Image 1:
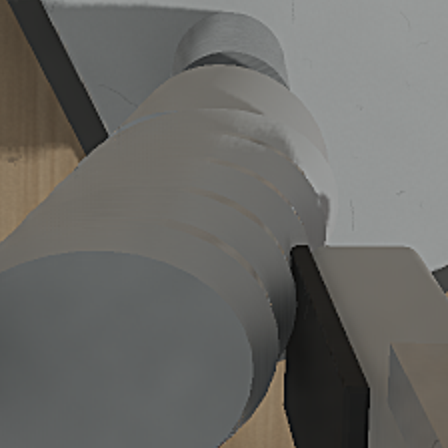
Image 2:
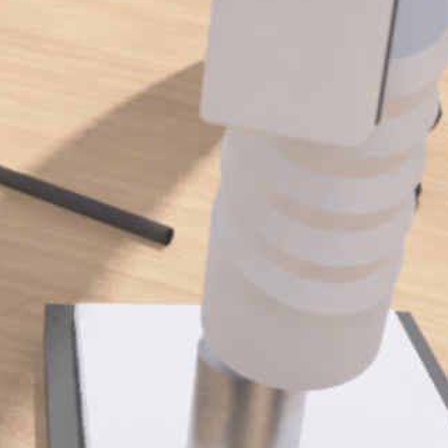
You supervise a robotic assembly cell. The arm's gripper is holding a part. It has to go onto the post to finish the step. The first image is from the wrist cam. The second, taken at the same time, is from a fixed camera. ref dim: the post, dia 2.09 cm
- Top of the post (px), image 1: (229, 114)
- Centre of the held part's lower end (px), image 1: (227, 162)
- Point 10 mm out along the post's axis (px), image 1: (229, 131)
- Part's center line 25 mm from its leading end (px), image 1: (185, 223)
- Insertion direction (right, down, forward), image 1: [0.10, -0.18, 0.98]
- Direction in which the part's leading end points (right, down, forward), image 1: [0.33, -0.24, 0.91]
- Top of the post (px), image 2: (255, 350)
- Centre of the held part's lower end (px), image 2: (290, 323)
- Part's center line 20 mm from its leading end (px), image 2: (305, 237)
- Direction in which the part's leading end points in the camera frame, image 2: [-0.08, 0.81, 0.59]
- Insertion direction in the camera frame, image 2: [-0.10, 0.92, 0.37]
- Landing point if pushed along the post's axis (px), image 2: (285, 359)
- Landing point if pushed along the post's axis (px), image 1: (227, 148)

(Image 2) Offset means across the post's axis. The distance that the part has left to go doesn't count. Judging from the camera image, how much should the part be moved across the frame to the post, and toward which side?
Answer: 5.6 mm toward the left

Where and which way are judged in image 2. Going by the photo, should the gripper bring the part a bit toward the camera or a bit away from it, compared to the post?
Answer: A bit away from the camera, 1.3 mm.

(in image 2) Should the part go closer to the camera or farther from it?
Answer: Farther

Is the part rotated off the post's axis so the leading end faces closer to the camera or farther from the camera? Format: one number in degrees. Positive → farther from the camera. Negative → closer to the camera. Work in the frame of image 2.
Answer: 14

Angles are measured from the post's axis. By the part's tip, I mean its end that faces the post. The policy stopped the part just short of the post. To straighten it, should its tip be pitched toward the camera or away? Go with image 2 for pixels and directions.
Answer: Its tip should be pitched toward the camera.

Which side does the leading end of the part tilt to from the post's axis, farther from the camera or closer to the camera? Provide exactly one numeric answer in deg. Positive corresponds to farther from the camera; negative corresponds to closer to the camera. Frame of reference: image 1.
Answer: -3

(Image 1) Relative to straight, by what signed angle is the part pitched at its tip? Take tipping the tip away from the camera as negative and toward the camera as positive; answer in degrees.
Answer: +3°
